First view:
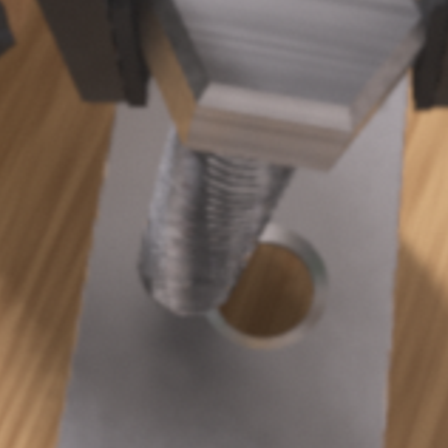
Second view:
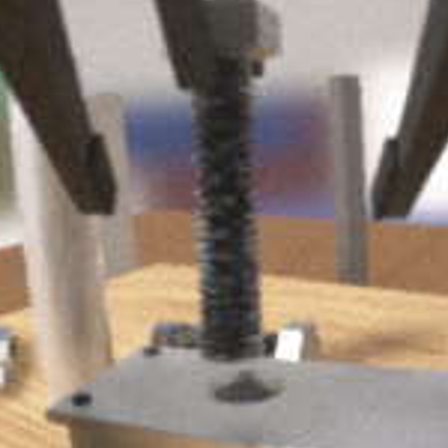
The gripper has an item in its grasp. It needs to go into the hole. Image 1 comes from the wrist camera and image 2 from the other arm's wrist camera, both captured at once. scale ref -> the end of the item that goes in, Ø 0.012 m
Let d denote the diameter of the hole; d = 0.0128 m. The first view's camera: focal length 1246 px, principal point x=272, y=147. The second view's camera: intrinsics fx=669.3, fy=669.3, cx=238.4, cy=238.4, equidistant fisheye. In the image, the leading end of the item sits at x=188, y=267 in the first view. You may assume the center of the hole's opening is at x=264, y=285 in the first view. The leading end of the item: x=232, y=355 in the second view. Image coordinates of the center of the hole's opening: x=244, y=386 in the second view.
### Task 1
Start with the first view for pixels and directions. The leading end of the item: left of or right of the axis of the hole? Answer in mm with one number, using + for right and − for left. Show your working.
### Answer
Tip at x=188, y=267, hole at x=264, y=285
Gap along the axis ≈ 10.3 mm
Pushed straight in, it lands at x=188, y=293
Its miss has a component of 74.7 px left
Scale that way ≈ 8.12 px/mm
Offset = 74.7 / 8.12 = 9.2 mm
Final answer: -9.2

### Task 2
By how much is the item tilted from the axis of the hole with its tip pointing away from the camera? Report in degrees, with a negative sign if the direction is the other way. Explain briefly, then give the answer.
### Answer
If it were straight, the item would be seen about 18° from end-on
It's seen about 19° from end-on
Its upper end leans 19 - 18 = 1° farther from the camera, so its tip points closer to the camera
Final answer: -1

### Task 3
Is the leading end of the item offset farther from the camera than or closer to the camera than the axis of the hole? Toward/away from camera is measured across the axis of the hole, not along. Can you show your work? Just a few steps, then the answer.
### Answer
The first view: tip at x=188, y=267, hole at x=264, y=285
The second view: tip at x=232, y=355, hole at x=244, y=386
Let g be the gap along the axis, d the offset away from the first view's camera, and s the offset to the right in the first view
s ≈ -9.2 mm
In the first view it looks 0.6 mm out along the axis: 0.3 g + 0.95 d + 0.09 s = 0.6
In the second view it looks 5.7 mm out along the axis: 0.91 g + 0.16 d + 0.38 s = 5.7
Solving: g = 10.4 mm, d = -1.8 mm
Final answer: closer

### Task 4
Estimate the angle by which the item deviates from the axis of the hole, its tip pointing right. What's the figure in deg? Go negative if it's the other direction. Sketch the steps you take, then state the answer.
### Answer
Tip at x=188, y=267
50 mm back along its center line: x=262, y=71
If it were straight, that would be at x=185, y=67
The difference has a component of 77.0 px right
At about 12.71 px/mm, that's 77.0 / 12.71 = 6.1 mm
Its upper end leans asin(6.1 / 50) = 7° that way, so its tip points left
Final answer: -7
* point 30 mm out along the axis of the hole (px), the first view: x=279, y=196
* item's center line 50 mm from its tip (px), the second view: x=222, y=75
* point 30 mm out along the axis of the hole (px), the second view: x=233, y=238
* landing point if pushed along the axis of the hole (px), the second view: x=236, y=407

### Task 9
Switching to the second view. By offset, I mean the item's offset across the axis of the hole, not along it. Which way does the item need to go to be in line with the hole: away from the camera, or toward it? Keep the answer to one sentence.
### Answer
It needs to go away from the camera.
